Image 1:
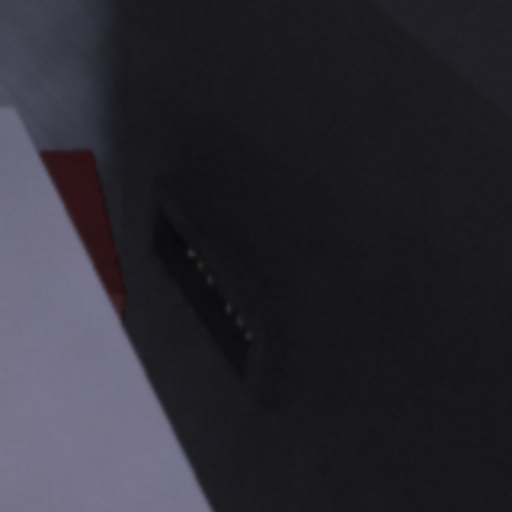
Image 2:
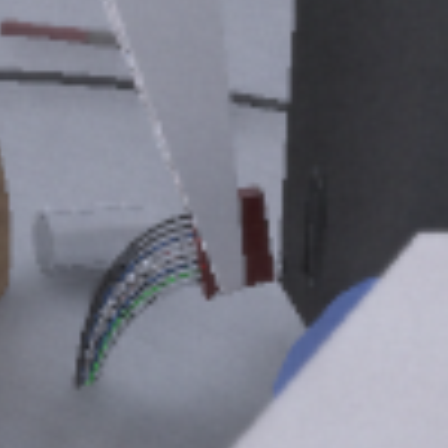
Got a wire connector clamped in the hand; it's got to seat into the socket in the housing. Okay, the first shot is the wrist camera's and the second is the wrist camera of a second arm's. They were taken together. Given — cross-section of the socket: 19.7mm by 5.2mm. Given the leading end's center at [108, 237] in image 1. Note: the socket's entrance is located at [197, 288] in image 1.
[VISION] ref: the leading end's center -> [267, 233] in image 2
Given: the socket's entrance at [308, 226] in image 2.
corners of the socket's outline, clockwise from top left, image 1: [156, 200], [250, 334], [244, 387], [152, 249]
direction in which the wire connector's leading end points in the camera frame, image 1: [1.00, -0.05, 0.03]
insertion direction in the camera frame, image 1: [0.97, -0.13, 0.21]
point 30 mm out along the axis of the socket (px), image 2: [154, 226]
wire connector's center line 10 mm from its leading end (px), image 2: [218, 243]
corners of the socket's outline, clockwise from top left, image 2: [309, 173], [315, 181], [308, 278], [302, 269]
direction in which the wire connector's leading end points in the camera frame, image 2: [0.95, -0.22, 0.22]
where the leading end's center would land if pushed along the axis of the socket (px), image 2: [302, 233]
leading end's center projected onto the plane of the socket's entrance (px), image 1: [187, 225]

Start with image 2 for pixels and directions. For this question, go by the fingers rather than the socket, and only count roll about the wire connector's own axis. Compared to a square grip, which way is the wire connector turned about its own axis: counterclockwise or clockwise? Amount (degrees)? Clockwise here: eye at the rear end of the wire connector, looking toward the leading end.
clockwise, 5°

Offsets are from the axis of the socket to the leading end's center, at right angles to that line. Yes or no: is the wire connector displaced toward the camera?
No

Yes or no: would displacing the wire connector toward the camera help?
Yes

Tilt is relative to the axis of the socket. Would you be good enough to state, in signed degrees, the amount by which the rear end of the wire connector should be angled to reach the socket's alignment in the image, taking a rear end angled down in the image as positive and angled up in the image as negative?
-11°

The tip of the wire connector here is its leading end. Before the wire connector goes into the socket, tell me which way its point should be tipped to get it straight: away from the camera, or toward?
Away

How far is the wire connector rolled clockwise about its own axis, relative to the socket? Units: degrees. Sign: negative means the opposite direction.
+5
